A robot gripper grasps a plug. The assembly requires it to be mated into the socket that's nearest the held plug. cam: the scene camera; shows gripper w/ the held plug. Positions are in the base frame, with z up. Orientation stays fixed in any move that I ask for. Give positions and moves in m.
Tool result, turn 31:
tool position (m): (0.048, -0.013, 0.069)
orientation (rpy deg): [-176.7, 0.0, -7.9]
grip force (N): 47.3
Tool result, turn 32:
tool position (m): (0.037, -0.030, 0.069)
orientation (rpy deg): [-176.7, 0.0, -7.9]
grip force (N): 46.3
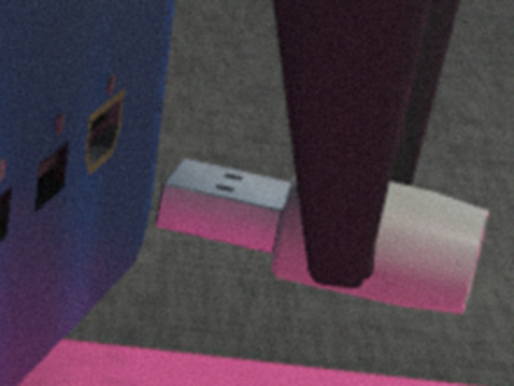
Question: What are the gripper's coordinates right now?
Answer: (0.037, -0.030, 0.069)
